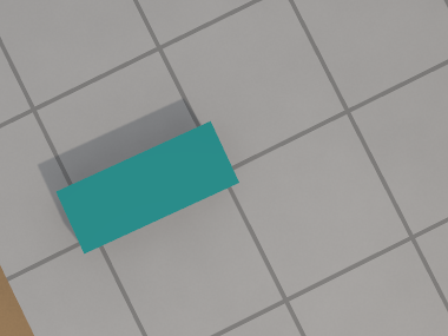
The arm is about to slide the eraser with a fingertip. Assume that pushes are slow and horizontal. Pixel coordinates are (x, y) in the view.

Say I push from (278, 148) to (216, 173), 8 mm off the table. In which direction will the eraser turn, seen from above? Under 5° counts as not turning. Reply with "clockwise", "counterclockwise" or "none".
none
